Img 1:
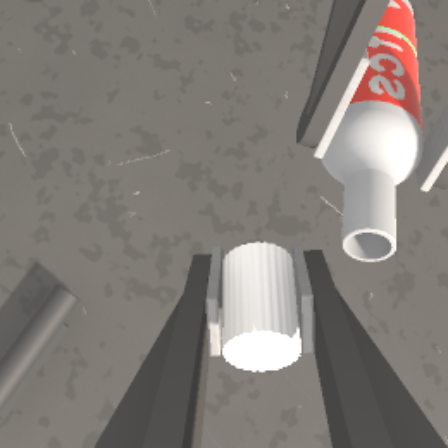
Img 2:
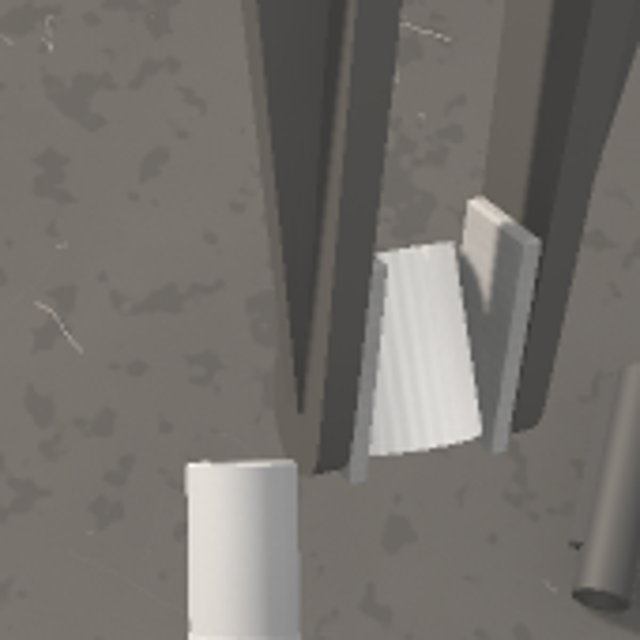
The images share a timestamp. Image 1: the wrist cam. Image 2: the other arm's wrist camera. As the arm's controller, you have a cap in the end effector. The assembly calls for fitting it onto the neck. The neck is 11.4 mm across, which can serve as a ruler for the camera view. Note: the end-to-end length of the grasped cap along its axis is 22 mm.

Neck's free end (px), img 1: [368, 246]
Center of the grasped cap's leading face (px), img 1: [257, 264]
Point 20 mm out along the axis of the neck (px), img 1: [368, 330]
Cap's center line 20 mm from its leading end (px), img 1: [261, 344]
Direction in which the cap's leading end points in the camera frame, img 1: [0.00, -0.69, 0.72]
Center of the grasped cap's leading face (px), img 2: [411, 443]
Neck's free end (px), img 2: [241, 462]
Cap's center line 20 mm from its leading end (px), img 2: [385, 269]
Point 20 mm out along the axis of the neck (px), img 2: [239, 268]
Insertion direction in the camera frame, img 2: [0.02, 1.00, 0.02]
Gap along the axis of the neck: 1.4 mm
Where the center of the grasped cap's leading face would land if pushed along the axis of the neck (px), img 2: [412, 455]
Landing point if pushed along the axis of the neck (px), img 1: [258, 258]

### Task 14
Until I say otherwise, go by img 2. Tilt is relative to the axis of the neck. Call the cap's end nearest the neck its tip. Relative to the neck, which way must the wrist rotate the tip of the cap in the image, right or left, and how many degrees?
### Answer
Left, 8 degrees

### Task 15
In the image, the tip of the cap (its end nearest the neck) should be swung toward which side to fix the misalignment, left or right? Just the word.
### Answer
left

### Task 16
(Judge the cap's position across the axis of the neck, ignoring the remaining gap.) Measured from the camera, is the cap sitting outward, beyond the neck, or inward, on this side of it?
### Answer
Outward

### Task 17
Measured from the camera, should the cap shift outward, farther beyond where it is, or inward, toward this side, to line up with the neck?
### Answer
Inward

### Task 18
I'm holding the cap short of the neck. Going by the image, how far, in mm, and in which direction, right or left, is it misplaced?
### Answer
18.4 mm, right

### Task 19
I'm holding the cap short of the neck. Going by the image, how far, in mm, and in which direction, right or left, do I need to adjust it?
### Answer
18.4 mm, left

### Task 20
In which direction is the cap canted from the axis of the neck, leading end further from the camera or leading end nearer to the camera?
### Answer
Further
